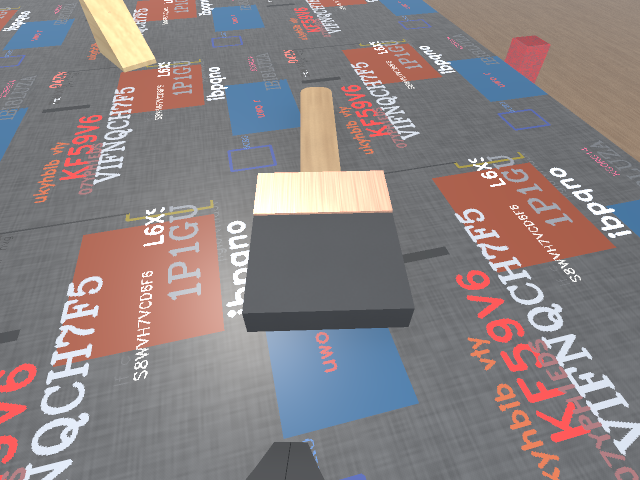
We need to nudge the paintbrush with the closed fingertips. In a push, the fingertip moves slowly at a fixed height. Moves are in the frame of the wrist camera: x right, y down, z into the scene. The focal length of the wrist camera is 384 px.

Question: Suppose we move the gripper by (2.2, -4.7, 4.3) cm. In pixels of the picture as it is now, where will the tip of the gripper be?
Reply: (357, 263)

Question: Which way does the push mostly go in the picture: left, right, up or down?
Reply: up

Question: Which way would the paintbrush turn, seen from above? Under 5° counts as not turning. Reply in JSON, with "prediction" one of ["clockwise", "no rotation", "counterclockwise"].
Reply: {"prediction": "counterclockwise"}

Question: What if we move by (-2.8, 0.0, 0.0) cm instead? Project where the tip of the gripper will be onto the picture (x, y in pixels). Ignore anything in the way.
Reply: (184, 450)

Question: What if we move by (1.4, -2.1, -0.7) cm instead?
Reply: (346, 381)

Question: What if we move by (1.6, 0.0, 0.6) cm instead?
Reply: (351, 438)
